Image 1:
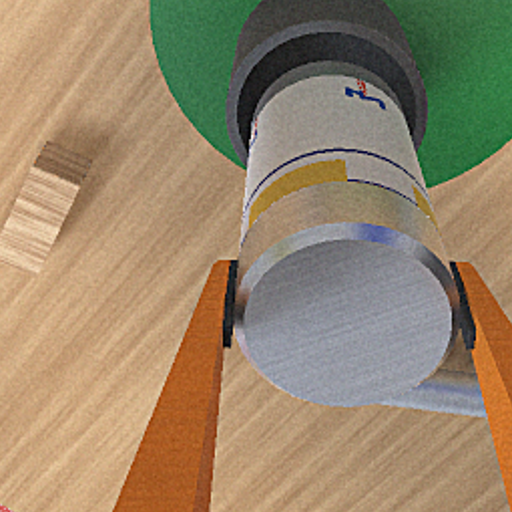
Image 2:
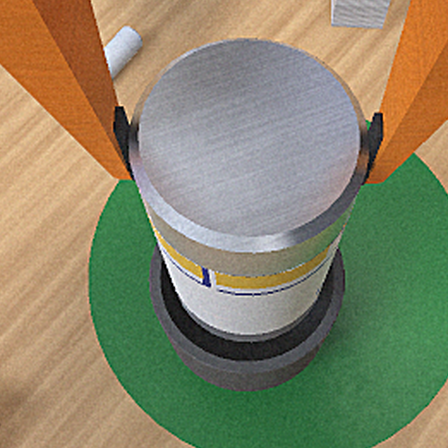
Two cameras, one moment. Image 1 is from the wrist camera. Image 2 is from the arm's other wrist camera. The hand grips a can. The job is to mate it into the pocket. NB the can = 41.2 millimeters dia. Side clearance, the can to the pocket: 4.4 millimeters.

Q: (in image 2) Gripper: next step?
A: It's lined up and straight, so guide it straight in.

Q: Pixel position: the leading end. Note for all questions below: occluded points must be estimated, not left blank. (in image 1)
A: (328, 128)

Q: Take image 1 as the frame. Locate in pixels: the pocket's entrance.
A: (326, 116)

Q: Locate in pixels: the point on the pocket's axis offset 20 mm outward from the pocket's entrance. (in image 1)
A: (329, 152)

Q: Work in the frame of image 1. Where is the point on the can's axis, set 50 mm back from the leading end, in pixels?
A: (338, 240)

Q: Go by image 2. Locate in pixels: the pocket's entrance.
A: (247, 275)

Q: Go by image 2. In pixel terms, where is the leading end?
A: (248, 270)

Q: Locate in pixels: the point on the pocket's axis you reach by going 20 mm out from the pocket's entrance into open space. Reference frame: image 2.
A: (248, 252)

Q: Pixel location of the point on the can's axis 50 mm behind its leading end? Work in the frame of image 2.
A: (249, 196)

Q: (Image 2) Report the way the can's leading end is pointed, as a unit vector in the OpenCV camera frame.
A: [-0.06, 0.30, 0.95]

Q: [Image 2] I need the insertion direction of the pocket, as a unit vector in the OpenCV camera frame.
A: [-0.06, 0.30, 0.95]

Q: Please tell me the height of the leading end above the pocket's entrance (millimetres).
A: 6.0 mm

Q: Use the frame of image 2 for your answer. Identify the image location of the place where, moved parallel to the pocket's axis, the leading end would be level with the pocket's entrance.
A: (248, 277)

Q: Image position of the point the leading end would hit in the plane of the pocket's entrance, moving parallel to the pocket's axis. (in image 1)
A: (327, 118)
